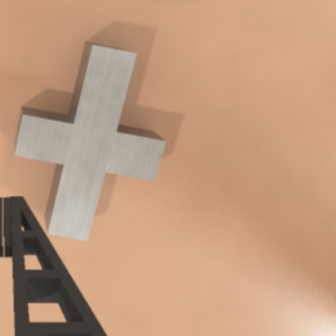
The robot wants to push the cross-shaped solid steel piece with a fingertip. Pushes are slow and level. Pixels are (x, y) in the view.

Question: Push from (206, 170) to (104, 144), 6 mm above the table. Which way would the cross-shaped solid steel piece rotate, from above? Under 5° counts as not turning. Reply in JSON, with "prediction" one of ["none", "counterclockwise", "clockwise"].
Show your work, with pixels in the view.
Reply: In the view, it goes mostly left.
The center of mass is at (86, 142).
The push's line passes through the center of mass.
Pushing left, through the center of mass, slides it with almost no turn.
Answer: {"prediction": "none"}
